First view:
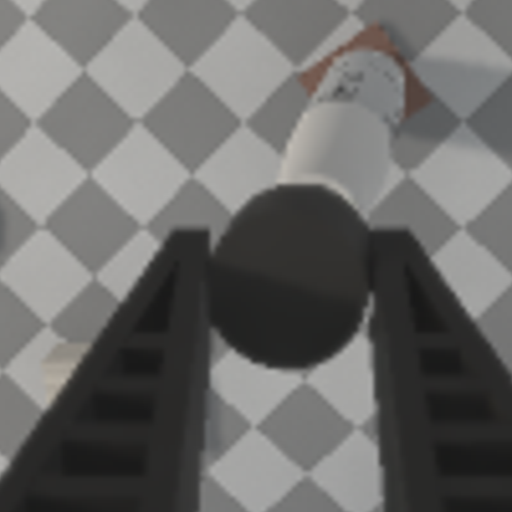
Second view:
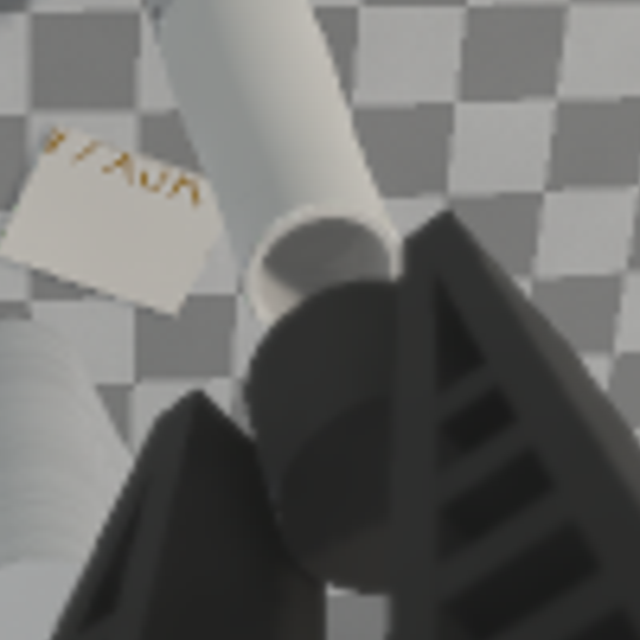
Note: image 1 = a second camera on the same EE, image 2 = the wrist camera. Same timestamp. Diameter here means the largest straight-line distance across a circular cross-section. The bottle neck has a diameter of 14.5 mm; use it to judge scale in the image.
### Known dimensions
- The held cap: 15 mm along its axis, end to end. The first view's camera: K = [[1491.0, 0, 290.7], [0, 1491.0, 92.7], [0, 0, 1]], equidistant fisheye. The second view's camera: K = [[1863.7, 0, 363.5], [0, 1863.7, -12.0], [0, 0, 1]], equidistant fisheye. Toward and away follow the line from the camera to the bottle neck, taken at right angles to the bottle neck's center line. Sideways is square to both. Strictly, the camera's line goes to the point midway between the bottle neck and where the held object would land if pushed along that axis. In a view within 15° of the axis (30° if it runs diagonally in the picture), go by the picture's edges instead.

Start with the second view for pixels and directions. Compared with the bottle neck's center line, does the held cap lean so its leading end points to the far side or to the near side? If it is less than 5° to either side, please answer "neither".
neither
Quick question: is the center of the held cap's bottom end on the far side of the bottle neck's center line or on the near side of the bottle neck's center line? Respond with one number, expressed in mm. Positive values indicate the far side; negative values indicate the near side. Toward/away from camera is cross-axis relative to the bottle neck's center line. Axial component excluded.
-0.1
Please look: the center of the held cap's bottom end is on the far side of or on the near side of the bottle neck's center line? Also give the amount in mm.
near side, 0.1 mm
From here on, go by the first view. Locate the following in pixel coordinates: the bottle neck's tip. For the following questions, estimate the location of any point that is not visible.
(312, 225)
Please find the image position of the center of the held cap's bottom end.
(298, 257)
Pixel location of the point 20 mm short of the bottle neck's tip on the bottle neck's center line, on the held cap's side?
(296, 265)
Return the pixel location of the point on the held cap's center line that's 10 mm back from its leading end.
(290, 279)
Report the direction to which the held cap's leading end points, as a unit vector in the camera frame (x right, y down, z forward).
[0.11, -0.16, 0.98]
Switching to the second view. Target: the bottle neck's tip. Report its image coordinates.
(325, 276)
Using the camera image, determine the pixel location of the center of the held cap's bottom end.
(364, 379)
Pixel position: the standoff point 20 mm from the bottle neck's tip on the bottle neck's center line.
(373, 407)
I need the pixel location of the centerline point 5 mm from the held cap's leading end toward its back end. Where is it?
(378, 415)
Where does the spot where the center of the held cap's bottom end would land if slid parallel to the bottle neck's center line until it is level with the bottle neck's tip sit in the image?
(325, 275)
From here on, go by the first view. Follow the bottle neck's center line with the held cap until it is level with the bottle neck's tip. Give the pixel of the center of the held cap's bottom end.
(311, 225)
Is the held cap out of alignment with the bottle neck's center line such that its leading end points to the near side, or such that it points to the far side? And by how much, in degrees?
far side, 0.2°
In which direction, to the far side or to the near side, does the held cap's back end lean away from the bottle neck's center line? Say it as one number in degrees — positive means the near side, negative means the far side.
0.2
